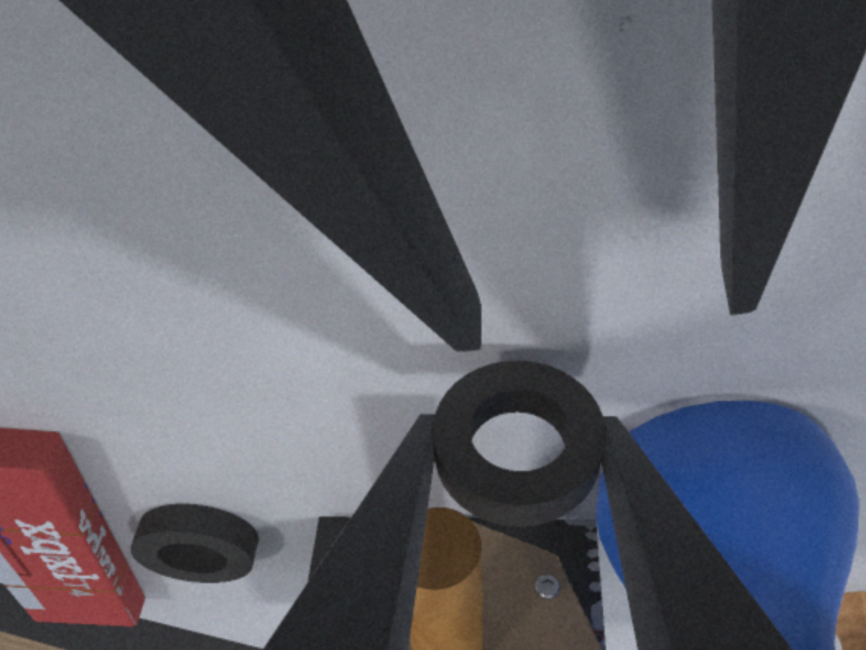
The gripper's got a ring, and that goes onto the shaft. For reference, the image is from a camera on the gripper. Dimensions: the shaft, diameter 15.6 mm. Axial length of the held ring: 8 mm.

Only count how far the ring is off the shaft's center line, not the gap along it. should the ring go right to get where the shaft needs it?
no

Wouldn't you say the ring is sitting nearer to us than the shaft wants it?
No

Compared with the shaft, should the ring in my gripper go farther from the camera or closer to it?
It should go closer to the camera.
